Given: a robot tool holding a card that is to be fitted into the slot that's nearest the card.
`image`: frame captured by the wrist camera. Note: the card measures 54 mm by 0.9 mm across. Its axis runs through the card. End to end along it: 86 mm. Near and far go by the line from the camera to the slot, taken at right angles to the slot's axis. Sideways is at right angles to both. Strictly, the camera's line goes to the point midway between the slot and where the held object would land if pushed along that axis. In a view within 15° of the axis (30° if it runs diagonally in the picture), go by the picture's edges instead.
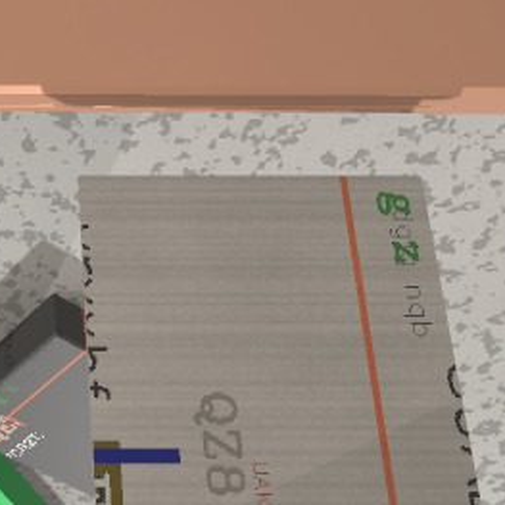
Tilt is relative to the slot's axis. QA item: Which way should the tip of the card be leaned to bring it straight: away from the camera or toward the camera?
The tip should be leaned 1.8° toward the camera.
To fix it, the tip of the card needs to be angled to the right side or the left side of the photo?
It needs to be angled to the right side.
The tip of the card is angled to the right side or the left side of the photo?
It is angled to the left side.
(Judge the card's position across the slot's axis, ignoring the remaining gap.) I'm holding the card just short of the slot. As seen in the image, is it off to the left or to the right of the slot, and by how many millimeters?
To the left, 4.2 mm
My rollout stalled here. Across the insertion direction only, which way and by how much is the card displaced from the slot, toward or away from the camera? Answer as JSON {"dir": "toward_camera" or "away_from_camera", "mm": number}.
{"dir": "away_from_camera", "mm": 3.1}
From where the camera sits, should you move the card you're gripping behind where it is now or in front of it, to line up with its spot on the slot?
In front
